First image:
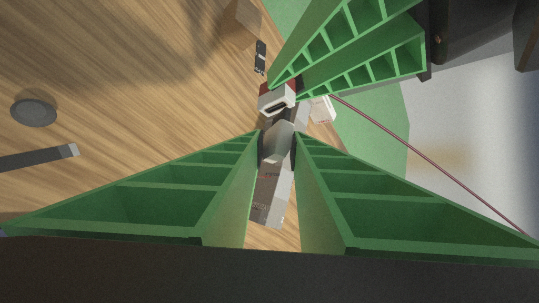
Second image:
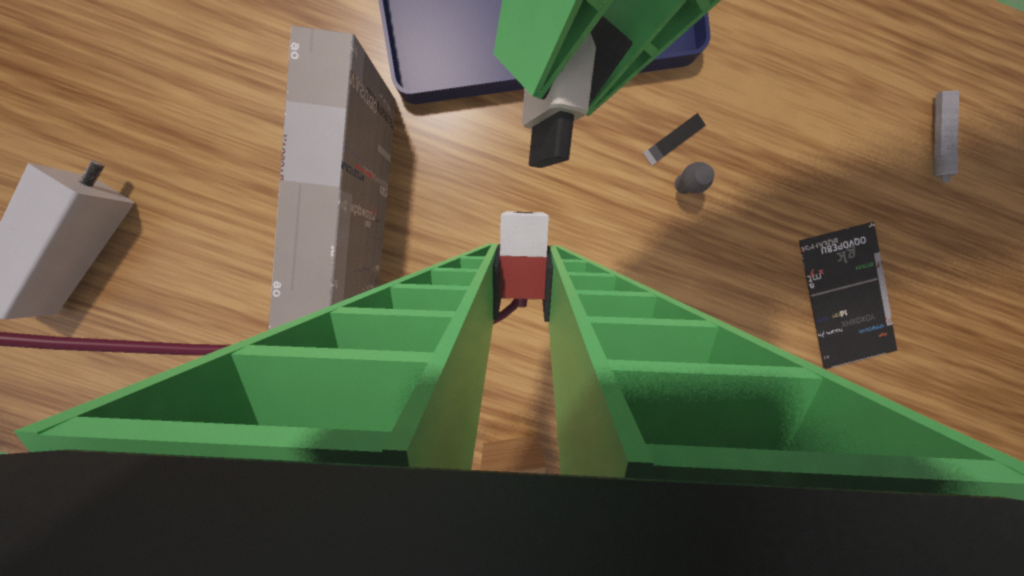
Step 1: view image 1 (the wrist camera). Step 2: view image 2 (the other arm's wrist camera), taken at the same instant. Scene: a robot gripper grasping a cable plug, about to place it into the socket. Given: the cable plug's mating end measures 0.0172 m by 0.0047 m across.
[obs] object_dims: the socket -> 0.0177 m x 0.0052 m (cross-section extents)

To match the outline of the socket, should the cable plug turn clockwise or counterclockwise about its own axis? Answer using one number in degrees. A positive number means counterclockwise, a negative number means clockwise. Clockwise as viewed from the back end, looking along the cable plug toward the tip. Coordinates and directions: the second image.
-22
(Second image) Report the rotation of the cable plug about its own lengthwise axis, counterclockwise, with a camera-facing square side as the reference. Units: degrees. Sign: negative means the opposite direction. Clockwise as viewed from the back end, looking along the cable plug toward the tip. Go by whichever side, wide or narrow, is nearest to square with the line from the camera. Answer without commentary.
25
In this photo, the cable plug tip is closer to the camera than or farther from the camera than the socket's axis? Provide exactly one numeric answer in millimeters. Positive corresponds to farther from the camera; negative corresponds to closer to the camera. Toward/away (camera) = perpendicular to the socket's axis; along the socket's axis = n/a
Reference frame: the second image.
-10.5
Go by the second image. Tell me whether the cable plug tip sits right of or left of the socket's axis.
Right
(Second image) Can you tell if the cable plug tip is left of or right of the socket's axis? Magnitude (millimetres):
Right, 5.8 mm
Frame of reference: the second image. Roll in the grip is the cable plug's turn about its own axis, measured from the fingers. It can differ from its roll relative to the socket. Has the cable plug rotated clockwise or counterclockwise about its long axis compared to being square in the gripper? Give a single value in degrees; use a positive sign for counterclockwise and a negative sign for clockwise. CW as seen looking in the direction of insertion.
-29
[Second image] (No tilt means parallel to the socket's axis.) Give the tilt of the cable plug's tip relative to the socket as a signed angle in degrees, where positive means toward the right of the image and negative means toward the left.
-3°
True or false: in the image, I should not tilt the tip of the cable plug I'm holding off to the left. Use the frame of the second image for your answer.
True
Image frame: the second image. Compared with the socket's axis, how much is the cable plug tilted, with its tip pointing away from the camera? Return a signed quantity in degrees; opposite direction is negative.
-4
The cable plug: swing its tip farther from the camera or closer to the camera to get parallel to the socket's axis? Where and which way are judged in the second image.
Farther
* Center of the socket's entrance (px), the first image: (275, 107)
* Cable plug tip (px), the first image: (281, 114)
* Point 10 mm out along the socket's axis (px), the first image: (274, 119)
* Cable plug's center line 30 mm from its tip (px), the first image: (274, 157)
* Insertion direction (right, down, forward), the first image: [0.09, -0.91, 0.40]
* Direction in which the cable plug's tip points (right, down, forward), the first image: [0.17, -0.90, 0.40]
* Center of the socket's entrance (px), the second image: (524, 212)
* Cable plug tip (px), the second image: (547, 163)
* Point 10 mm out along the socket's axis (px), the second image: (525, 178)
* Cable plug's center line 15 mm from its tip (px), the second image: (553, 102)
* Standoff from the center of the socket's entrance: 13.2 mm
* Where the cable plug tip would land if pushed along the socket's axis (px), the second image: (544, 214)
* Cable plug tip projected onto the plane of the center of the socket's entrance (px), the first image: (282, 97)
